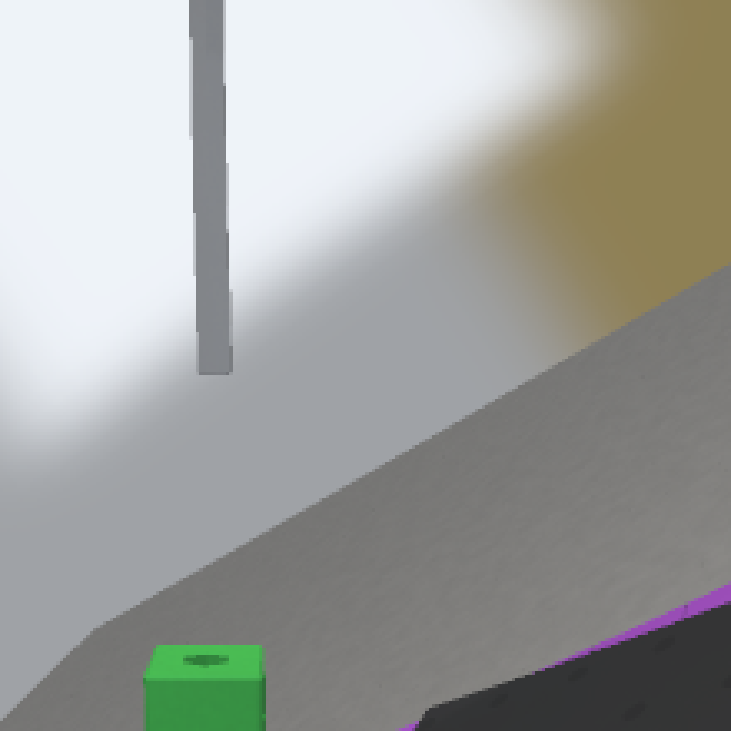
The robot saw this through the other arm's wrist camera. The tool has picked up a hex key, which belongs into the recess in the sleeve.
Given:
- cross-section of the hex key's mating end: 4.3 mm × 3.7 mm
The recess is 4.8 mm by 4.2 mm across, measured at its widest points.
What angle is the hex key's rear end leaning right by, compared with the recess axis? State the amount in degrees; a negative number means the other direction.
-2

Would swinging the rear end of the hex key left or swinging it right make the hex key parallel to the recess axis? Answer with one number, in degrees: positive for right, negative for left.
2

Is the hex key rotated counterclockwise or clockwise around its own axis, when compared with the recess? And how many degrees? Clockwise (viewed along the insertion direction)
Can't tell exactly from this view: probably between 24° clockwise and 16° counterclockwise. A closer look or another angle would help.

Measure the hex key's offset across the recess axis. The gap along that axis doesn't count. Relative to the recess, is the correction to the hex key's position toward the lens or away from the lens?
Toward the lens

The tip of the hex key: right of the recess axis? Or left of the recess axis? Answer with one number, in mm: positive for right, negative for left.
1.2

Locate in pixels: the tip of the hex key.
[215, 375]

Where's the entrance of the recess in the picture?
[206, 658]

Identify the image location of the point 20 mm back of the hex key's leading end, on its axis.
[210, 196]

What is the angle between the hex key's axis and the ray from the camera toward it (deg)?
88°

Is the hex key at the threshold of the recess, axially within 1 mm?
No

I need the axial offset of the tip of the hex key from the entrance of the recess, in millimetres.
26.3 mm

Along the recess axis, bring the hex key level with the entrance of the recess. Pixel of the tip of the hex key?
[217, 606]
